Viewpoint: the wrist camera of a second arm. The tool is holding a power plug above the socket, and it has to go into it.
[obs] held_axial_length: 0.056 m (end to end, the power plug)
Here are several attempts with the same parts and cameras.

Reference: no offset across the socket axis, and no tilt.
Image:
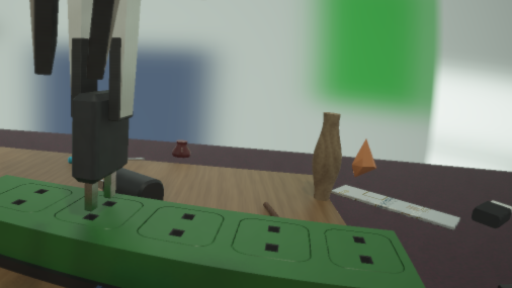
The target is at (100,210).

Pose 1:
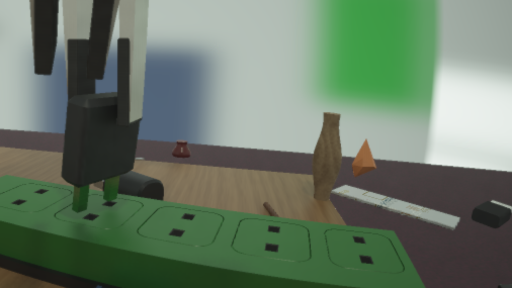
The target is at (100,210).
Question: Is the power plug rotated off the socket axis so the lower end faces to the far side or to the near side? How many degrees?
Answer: 6 deg to the far side
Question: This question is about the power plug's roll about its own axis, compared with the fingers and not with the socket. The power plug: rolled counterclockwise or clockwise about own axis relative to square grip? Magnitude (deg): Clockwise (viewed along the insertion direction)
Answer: 18 deg clockwise

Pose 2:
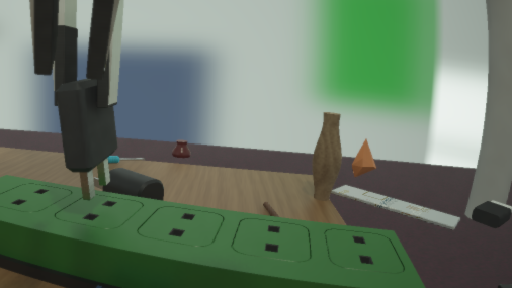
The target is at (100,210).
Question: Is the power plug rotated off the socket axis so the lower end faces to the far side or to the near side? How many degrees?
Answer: 1 deg to the far side
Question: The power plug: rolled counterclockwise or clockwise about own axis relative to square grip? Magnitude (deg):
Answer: 5 deg clockwise

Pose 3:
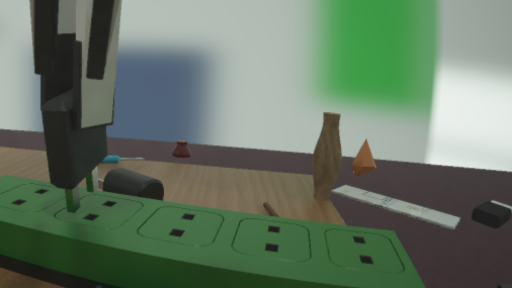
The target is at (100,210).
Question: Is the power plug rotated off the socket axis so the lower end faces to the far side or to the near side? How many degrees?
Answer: 10 deg to the far side
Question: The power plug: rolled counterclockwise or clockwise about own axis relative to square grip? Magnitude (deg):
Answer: 31 deg counterclockwise

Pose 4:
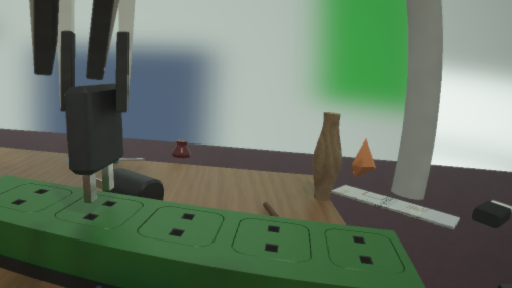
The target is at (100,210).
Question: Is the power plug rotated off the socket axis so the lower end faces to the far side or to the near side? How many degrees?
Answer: 2 deg to the near side
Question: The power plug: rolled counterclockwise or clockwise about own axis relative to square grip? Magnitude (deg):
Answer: 23 deg clockwise

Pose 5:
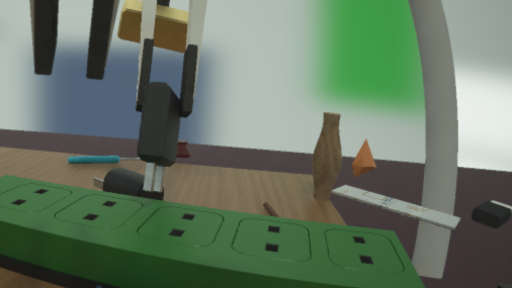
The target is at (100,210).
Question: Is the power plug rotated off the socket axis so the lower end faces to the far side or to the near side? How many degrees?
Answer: 16 deg to the near side
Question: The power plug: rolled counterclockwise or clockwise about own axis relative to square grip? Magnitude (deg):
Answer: 17 deg clockwise
